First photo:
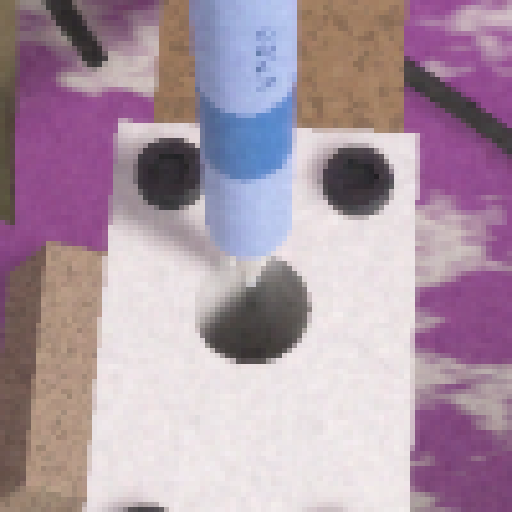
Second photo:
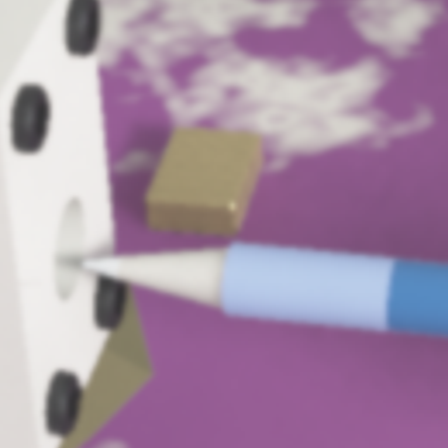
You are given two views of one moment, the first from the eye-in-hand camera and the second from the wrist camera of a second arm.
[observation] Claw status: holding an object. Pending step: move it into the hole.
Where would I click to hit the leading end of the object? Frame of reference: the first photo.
(250, 282)
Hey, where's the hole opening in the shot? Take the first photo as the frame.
(251, 307)
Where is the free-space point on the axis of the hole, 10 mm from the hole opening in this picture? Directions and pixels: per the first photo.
(250, 269)
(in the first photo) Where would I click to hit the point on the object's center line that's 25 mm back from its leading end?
(247, 174)
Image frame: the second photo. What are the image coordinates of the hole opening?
(69, 249)
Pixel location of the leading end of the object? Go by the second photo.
(84, 264)
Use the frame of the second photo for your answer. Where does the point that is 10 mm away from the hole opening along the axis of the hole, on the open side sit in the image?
(164, 258)
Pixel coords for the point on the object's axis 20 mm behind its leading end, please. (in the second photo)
(273, 283)
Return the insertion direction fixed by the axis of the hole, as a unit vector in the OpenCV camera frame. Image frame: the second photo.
[-0.98, -0.08, 0.17]
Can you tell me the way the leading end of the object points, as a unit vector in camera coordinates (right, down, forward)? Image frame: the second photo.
[-0.98, -0.08, 0.17]
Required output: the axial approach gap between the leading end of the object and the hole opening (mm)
1
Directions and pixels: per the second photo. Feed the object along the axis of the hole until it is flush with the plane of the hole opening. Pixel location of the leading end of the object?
(72, 263)
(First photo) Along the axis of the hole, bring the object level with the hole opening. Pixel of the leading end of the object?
(250, 287)
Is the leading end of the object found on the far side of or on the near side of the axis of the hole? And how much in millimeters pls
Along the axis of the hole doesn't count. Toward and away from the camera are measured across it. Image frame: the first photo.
2 mm to the far side
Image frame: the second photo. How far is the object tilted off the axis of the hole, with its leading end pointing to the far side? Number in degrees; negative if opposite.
+0.1
